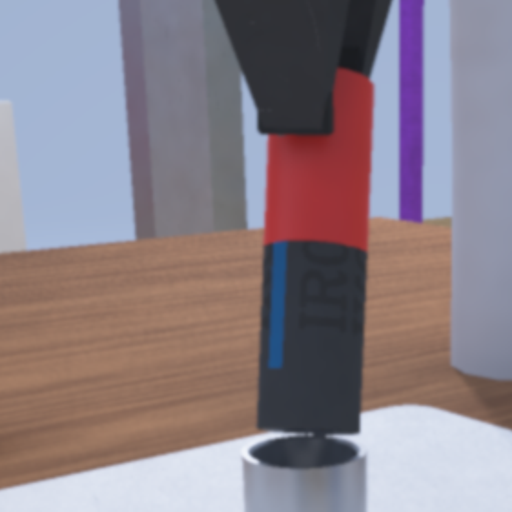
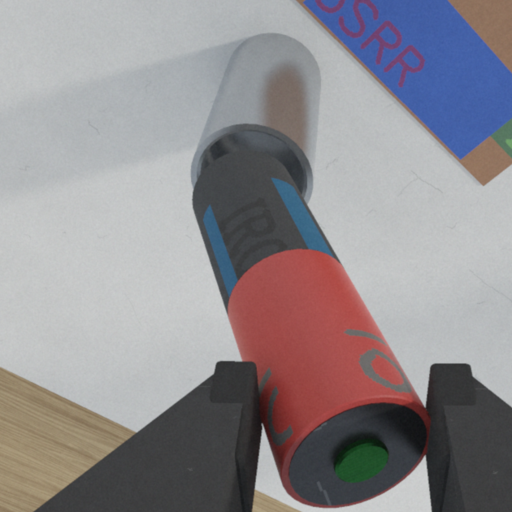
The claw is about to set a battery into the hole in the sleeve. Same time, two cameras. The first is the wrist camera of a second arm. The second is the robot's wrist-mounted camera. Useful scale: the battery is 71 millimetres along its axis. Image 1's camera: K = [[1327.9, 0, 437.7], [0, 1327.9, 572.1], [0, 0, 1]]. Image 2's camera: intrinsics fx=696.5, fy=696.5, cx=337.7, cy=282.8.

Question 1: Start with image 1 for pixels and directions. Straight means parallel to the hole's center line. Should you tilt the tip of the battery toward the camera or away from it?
away
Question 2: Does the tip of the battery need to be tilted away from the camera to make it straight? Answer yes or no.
yes
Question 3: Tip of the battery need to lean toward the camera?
No
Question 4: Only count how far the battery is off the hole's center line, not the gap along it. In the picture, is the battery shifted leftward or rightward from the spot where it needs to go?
It's shifted rightward.
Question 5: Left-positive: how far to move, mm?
0.9 mm
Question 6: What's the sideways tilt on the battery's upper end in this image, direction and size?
Right, 4°
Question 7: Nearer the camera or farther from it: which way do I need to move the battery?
Farther from it.
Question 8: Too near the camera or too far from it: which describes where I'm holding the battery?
Too near the camera.
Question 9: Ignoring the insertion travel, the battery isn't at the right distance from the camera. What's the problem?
It's too close to the camera.
